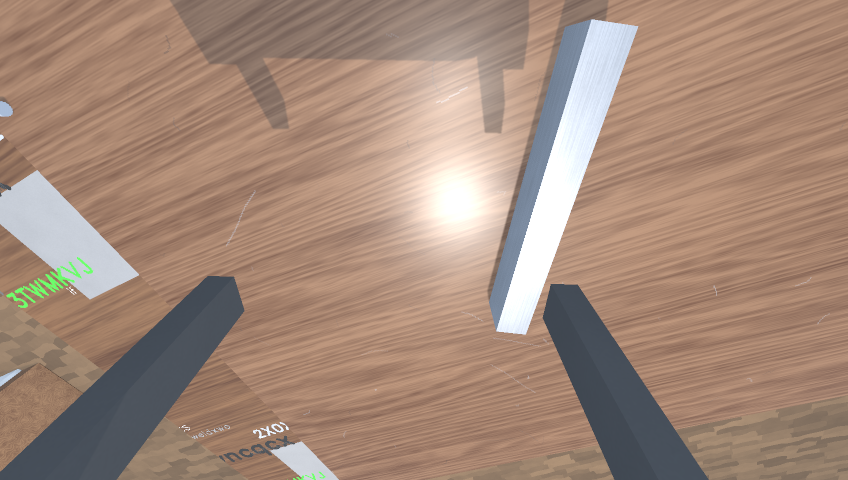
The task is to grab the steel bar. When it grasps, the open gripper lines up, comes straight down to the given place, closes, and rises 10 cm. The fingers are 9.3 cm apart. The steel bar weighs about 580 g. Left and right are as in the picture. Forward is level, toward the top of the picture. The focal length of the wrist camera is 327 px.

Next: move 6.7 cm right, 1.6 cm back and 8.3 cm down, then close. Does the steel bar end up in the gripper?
Yes.

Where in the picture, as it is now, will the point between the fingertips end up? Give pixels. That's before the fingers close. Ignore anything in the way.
[530, 227]

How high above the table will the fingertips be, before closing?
1.1 cm

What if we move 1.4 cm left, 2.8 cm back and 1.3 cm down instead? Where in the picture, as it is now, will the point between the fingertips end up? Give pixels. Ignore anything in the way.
[362, 333]

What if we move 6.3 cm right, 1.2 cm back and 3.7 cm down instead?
[553, 265]
